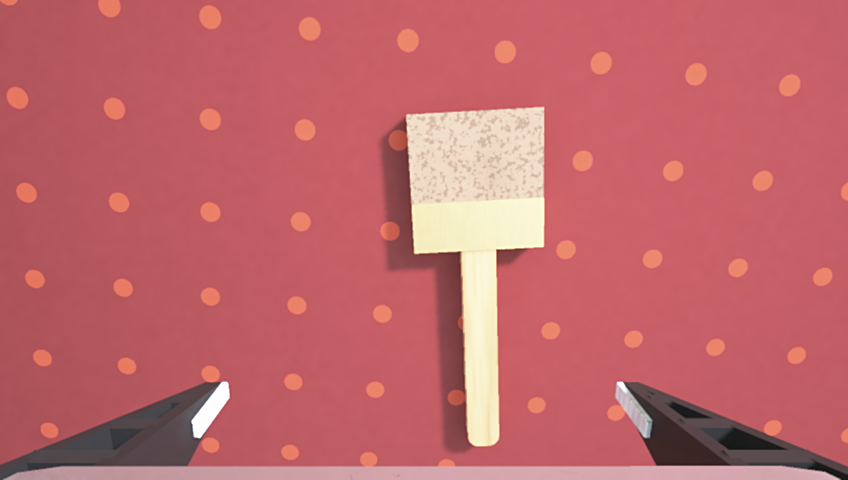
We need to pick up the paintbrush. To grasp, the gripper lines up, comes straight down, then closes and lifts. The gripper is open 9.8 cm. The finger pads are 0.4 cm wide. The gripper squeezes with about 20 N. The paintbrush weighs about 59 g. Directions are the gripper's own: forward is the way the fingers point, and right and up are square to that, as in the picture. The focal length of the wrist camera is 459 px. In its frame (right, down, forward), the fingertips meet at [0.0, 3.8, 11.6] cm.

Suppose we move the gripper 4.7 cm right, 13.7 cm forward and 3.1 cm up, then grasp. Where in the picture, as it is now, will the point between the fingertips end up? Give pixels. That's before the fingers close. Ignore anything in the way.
[511, 193]

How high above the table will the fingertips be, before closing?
0.7 cm

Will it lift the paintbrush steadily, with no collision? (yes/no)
no

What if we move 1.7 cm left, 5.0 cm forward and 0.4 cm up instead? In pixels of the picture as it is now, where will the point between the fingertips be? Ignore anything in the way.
[375, 301]

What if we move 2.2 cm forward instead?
[422, 348]
